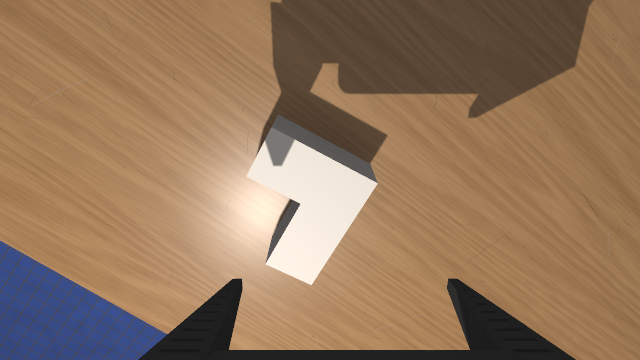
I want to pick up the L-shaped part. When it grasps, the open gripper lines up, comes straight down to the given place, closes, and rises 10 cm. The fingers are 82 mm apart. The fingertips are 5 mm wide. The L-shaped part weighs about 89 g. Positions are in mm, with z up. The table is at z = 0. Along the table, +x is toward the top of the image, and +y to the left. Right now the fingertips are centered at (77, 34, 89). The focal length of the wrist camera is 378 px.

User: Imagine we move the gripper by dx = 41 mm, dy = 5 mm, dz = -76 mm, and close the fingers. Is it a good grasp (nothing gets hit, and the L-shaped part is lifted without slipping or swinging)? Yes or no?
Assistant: No

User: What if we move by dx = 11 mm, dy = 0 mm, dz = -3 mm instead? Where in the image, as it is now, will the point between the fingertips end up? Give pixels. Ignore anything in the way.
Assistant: (345, 255)

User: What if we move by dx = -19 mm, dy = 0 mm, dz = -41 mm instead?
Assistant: (339, 265)

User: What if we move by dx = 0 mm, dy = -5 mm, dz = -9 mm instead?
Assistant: (355, 270)

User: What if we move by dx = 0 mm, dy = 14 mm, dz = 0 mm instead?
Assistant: (310, 283)

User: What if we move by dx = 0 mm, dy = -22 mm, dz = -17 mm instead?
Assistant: (393, 258)

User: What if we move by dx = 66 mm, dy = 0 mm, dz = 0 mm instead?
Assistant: (349, 120)

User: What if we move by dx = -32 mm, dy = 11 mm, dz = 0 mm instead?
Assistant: (317, 345)
